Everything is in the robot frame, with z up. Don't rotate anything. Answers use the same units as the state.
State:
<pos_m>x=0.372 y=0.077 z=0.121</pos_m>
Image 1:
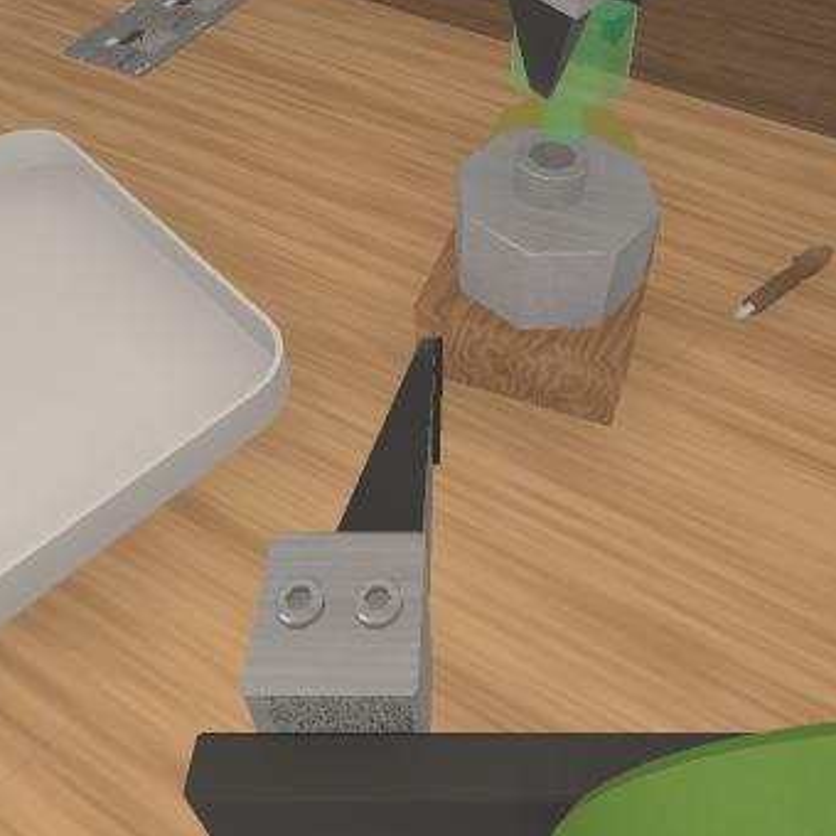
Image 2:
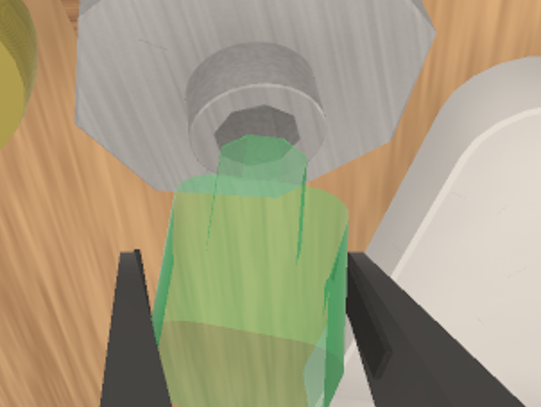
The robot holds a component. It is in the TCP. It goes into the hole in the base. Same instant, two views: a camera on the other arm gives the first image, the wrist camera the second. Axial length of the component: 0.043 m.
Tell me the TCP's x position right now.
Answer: 0.372 m
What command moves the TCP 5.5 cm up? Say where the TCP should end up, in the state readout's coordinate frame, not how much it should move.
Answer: x=0.372 y=0.077 z=0.176
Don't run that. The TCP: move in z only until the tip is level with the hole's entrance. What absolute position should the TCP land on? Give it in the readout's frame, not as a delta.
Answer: x=0.372 y=0.077 z=0.111
